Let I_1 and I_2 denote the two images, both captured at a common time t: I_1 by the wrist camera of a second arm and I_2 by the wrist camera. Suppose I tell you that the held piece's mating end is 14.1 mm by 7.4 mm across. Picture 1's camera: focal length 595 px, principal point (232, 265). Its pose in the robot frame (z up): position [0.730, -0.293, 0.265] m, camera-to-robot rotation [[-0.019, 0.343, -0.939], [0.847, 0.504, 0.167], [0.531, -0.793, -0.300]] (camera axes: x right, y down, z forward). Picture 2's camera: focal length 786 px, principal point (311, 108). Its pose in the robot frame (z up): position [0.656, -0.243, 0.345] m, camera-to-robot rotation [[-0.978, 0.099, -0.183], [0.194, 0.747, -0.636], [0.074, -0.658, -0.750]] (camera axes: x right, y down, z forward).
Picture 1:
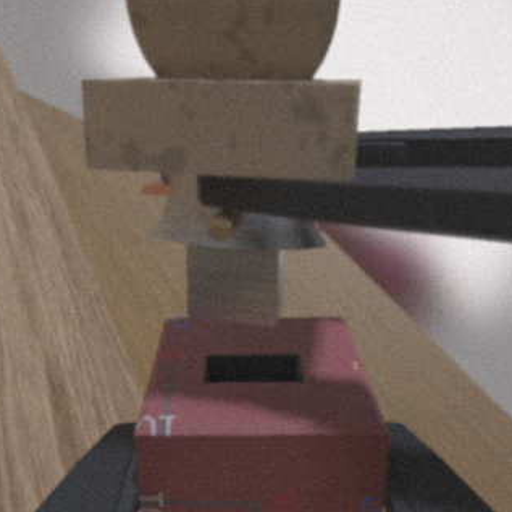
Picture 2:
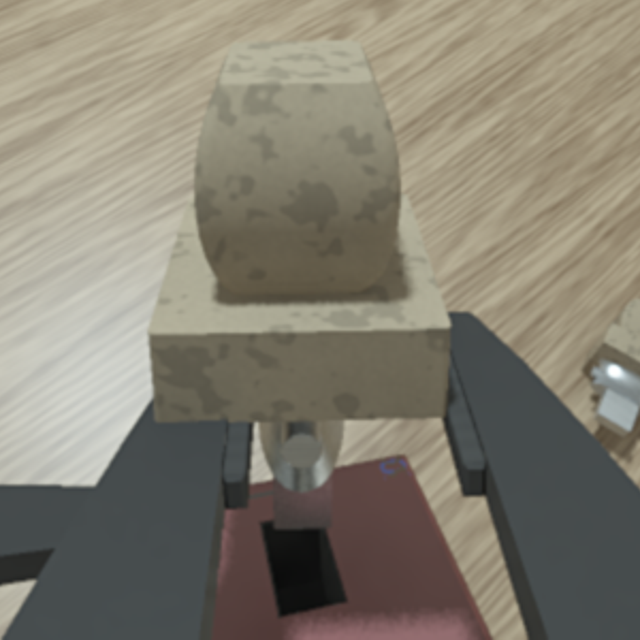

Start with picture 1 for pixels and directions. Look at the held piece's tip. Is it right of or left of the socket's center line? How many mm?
2.8 mm left

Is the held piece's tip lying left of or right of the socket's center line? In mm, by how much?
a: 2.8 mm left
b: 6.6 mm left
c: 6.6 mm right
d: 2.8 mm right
a

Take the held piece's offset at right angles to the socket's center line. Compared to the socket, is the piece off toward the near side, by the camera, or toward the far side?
Toward the far side, 1.2 mm.

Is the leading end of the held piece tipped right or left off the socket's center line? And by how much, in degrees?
1.2° left

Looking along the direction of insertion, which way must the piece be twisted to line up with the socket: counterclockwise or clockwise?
counterclockwise

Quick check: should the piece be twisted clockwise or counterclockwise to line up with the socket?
counterclockwise

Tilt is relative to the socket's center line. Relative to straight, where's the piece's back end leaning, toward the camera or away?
It's leaning away from the camera.

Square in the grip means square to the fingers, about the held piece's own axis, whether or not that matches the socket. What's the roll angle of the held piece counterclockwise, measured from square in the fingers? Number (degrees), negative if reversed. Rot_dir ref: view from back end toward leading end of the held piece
0.0
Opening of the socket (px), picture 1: (253, 367)
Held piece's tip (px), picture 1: (235, 314)
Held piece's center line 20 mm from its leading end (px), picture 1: (237, 191)
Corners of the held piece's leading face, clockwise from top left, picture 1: (201, 302), (280, 309), (274, 326), (190, 318)
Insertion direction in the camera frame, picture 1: [0.01, 0.94, 0.34]
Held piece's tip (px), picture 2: (302, 488)
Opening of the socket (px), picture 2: (301, 559)
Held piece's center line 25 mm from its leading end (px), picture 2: (300, 330)
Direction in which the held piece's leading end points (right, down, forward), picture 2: [0.01, 0.95, 0.30]
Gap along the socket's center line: 9.1 mm
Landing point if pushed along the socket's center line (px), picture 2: (305, 542)
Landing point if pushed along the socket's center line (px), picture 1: (236, 364)
